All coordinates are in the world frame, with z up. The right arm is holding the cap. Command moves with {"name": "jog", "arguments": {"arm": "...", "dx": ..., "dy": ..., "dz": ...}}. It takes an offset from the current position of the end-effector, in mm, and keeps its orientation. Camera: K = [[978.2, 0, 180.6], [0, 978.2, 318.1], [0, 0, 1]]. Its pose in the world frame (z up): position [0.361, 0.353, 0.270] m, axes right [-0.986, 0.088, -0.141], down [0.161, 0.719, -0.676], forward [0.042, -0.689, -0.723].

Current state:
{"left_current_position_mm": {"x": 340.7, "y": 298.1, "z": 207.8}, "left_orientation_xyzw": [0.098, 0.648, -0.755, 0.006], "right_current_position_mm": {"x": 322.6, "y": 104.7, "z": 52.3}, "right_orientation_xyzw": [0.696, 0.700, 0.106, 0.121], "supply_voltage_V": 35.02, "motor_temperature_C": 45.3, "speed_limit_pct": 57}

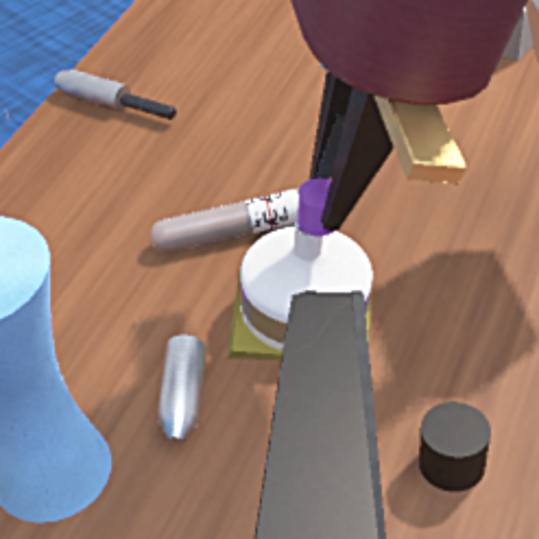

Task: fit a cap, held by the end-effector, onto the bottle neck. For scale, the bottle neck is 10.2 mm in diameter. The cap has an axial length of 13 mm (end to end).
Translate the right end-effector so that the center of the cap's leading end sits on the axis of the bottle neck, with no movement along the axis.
{"name": "jog", "arguments": {"arm": "right", "dx": 2.8, "dy": -1.6, "dz": 0.3}}
